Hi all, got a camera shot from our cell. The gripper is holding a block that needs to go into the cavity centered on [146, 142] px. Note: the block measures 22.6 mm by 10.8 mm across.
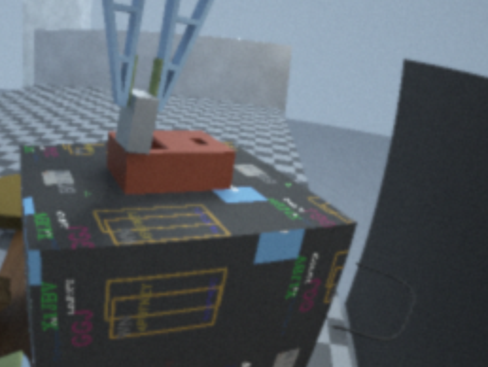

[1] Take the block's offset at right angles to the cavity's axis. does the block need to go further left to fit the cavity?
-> no

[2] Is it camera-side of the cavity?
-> Yes.

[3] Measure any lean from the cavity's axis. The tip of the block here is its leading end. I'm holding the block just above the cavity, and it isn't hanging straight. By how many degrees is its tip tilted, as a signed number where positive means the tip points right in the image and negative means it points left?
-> -7°
